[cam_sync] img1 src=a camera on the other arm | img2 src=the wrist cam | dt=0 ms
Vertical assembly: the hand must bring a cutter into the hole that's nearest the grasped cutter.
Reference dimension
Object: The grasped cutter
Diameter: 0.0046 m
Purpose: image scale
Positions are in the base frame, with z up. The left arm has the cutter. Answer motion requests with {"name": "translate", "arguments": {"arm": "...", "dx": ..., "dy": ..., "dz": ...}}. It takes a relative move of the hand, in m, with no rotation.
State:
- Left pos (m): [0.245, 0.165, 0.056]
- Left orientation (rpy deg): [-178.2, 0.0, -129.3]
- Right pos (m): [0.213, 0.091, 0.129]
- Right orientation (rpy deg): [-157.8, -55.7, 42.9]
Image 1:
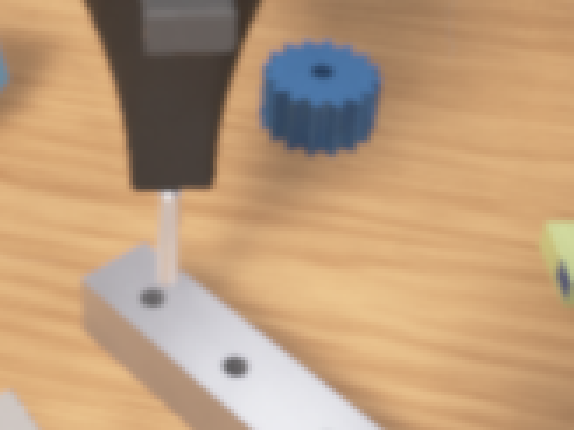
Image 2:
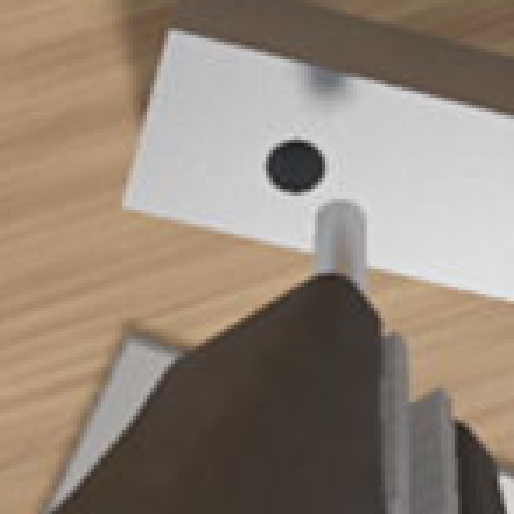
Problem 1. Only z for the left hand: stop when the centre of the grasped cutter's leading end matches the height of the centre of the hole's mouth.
{"name": "translate", "arguments": {"arm": "left", "dx": 0.000, "dy": 0.000, "dz": -0.008}}
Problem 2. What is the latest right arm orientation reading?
[-157.8, -55.7, 42.9]
